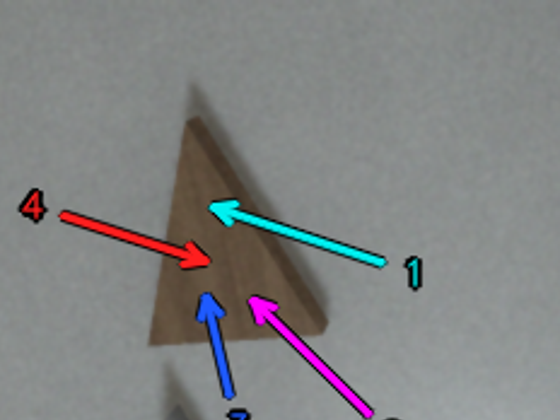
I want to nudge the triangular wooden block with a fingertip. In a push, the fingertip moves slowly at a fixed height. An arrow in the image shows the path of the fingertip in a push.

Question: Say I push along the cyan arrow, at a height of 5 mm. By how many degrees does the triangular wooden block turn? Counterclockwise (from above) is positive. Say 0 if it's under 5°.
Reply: 29
